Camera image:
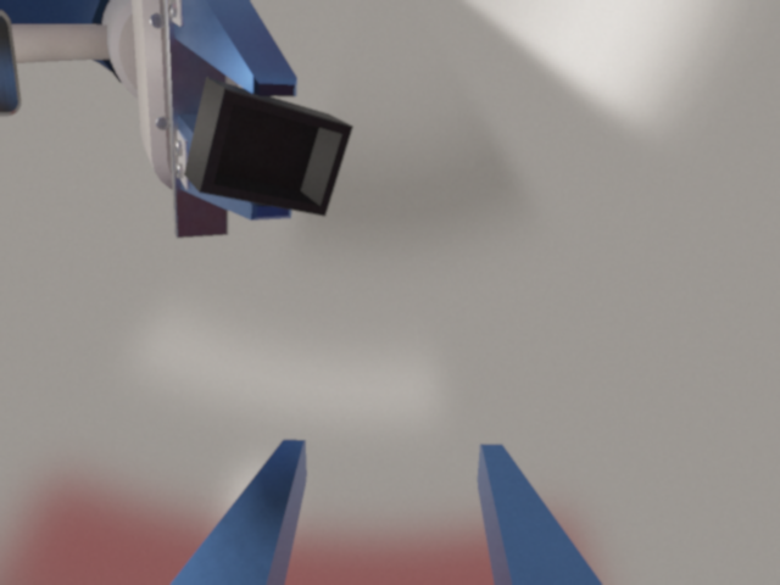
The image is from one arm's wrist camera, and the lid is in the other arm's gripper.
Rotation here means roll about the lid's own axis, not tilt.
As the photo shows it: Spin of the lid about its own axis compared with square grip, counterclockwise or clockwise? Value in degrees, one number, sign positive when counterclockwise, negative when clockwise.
-15
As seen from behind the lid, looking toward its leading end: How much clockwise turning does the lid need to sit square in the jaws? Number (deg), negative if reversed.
15
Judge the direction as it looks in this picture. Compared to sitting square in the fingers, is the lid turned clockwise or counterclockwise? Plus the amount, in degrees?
15° clockwise
